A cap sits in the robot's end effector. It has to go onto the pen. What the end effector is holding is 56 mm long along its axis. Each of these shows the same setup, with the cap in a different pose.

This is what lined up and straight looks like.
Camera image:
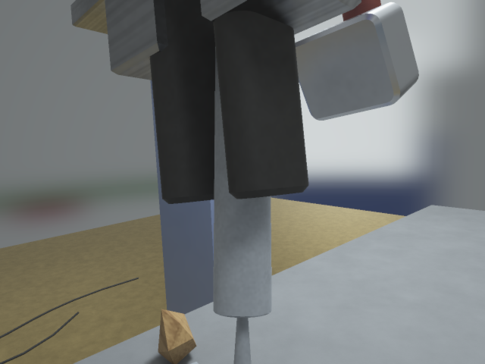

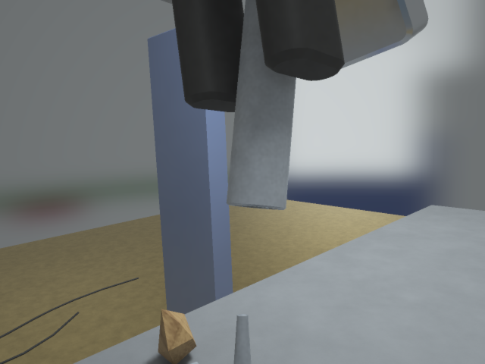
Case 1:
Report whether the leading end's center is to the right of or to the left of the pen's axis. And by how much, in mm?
2.5 mm right

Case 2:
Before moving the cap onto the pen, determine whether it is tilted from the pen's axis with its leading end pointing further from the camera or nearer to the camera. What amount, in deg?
1.1° further

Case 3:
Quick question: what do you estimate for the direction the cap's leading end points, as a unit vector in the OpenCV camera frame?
[-0.09, 0.99, -0.09]

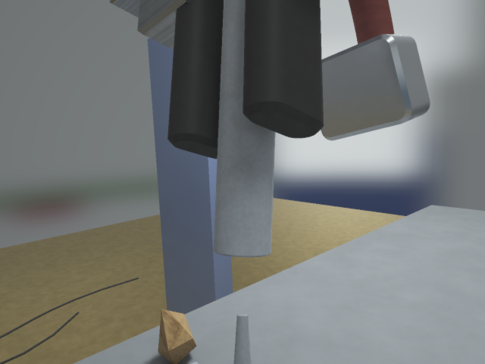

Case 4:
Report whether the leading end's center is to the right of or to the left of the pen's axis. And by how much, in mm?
0.1 mm left

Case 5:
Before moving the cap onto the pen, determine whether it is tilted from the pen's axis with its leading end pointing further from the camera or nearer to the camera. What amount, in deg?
4.7° further

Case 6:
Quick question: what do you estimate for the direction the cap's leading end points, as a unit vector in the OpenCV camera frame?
[-0.04, 1.00, -0.03]

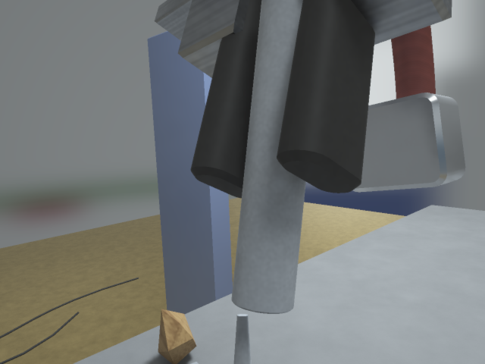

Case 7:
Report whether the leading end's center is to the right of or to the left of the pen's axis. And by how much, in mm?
3.6 mm right

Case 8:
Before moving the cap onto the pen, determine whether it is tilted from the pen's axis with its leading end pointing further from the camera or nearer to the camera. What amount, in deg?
5.0° further

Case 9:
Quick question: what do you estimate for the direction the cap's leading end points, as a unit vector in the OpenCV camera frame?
[-0.10, 0.99, -0.03]

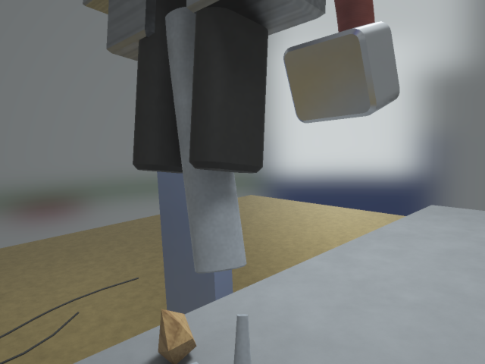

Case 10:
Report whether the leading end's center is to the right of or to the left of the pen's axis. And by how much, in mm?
4.3 mm left

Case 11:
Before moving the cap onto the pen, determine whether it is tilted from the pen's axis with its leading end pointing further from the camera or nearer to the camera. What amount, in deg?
0.0°

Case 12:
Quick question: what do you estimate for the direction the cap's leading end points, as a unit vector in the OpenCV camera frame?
[0.14, 0.98, -0.11]

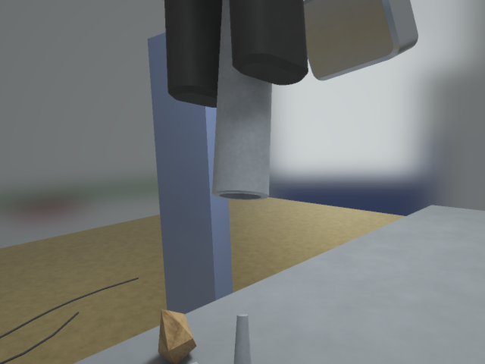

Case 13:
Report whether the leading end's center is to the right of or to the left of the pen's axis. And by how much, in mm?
0.4 mm left

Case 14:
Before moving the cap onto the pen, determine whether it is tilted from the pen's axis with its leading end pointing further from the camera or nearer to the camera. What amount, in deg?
3.4° nearer

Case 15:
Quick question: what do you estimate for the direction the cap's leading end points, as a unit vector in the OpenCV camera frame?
[-0.04, 0.98, -0.17]

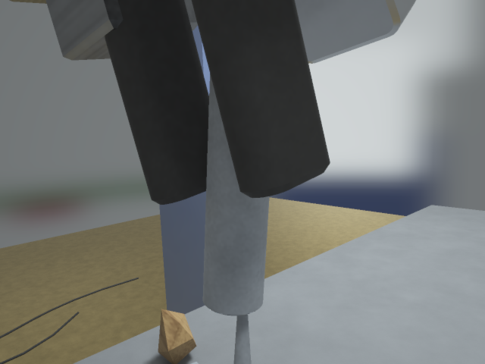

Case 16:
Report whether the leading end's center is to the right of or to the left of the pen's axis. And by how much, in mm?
1.8 mm left

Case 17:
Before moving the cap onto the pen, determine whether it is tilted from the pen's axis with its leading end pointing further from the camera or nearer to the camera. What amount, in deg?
16.7° further

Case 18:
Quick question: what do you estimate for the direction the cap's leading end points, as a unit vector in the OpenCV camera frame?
[-0.05, 0.98, 0.17]

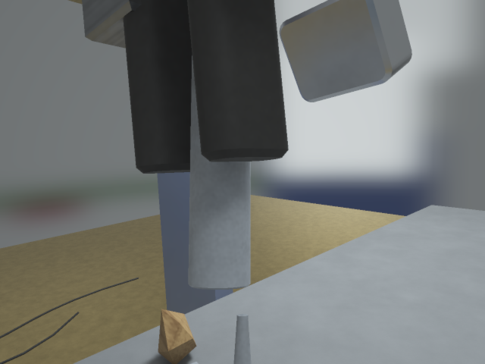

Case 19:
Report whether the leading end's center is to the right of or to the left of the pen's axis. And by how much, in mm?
4.2 mm left

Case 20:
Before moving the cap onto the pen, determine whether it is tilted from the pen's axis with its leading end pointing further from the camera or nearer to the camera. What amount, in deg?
0.0°

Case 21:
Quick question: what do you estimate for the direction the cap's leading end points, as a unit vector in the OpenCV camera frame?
[0.00, 0.99, -0.12]
